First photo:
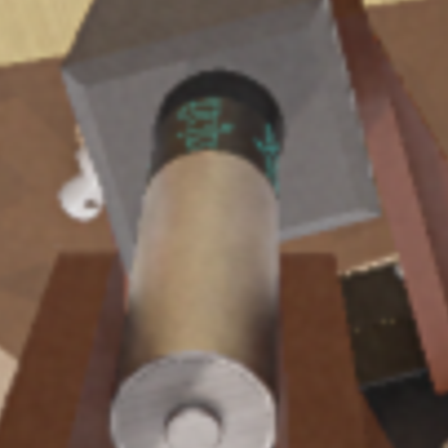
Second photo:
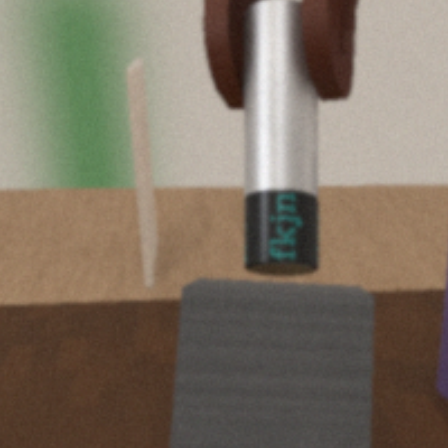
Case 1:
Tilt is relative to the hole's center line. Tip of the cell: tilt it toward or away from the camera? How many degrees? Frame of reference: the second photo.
Toward, 8°
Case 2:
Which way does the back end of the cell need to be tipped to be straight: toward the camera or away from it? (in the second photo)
The back end needs to be tipped away from the camera.
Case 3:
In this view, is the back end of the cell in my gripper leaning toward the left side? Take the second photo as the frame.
Yes
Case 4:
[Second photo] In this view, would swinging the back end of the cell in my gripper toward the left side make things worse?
Yes
